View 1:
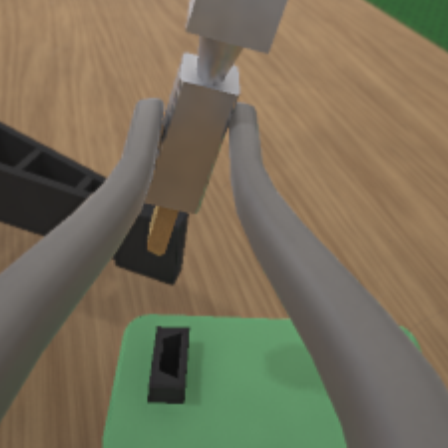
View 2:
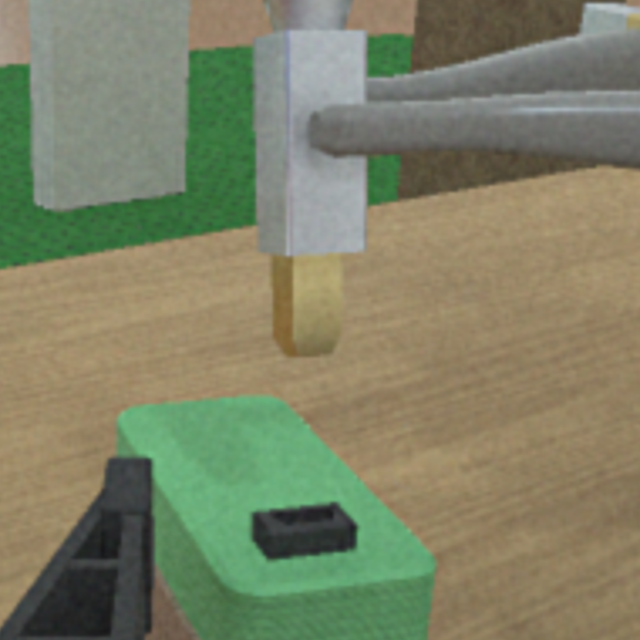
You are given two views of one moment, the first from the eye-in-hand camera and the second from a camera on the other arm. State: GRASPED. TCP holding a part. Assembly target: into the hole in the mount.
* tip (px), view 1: [155, 242]
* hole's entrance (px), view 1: [170, 354]
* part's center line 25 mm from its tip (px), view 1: [189, 136]
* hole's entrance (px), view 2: [304, 516]
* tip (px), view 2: [312, 355]
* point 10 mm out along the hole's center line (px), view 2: [309, 450]
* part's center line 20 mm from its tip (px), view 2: [310, 193]
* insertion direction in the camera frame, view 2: [-0.02, 0.89, 0.46]
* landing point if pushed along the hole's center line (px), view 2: [298, 532]
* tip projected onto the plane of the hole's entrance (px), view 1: [150, 341]
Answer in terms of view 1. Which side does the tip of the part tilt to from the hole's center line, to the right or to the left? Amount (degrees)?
13° left
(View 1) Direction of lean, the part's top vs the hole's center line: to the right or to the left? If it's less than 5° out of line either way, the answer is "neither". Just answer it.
right
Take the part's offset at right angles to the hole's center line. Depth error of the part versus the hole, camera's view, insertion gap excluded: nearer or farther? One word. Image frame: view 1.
farther
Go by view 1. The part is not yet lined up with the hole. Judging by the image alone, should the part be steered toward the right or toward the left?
Toward the right
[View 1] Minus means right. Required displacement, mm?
-4 mm
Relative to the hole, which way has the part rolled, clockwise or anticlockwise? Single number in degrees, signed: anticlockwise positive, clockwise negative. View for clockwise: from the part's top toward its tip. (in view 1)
+1
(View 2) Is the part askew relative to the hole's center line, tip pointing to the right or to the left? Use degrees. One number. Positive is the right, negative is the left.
+5
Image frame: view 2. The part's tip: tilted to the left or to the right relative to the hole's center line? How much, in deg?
5° right
